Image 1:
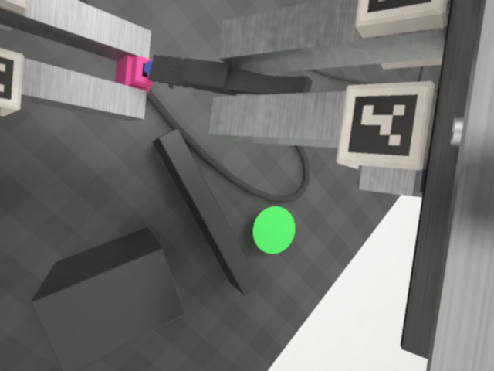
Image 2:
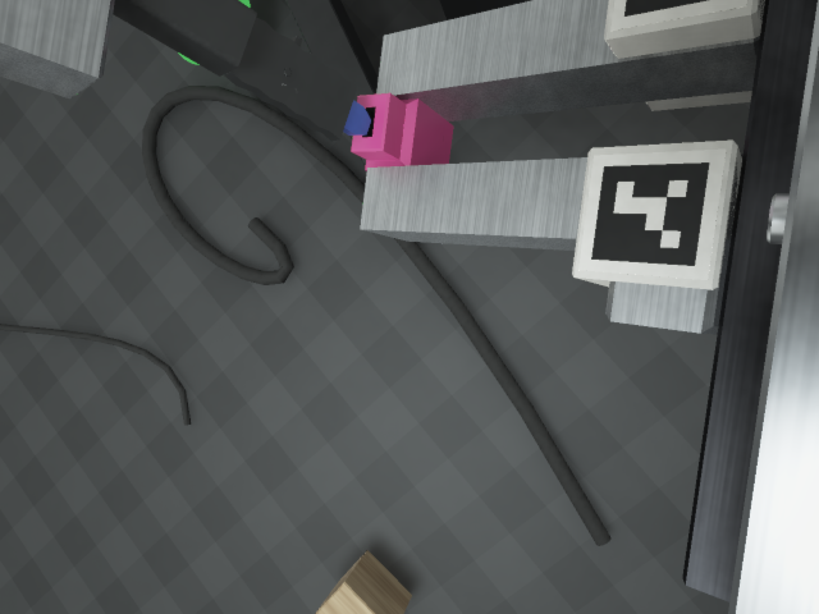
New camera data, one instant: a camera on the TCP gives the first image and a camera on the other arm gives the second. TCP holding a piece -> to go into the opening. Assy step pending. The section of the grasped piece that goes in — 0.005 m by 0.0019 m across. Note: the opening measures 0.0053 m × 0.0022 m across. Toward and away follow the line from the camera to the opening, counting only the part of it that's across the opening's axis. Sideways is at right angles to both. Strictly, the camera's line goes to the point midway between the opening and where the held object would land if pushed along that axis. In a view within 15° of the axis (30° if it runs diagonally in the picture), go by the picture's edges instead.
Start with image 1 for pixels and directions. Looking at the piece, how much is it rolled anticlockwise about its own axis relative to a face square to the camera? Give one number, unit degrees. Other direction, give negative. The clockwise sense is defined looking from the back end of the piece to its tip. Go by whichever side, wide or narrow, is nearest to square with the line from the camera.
-14
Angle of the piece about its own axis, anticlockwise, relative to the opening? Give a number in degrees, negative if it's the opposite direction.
-5
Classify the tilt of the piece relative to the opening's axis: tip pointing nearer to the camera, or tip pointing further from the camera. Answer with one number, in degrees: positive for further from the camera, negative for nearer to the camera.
-7
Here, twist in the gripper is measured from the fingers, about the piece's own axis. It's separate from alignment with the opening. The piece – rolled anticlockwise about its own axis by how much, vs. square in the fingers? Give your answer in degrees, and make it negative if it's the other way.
-2
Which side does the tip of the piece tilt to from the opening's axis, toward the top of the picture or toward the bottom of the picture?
Up
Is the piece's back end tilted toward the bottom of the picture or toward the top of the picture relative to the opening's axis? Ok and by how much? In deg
Down, 22°
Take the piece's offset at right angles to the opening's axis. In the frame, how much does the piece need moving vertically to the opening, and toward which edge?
1.0 mm, toward the bottom edge
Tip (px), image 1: [145, 66]
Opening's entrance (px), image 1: [145, 70]
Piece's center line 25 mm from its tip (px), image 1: [191, 74]
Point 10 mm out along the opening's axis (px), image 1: [155, 64]
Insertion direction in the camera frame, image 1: [-0.62, -0.07, 0.79]
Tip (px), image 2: [367, 128]
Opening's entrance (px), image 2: [369, 122]
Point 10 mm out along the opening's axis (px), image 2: [333, 101]
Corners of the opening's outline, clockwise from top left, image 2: [365, 107], [376, 106], [372, 137], [362, 137]
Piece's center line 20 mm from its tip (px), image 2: [265, 63]
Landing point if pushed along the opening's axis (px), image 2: [368, 129]
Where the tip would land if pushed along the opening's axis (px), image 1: [145, 67]
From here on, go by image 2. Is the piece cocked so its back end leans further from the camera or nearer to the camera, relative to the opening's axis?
Further
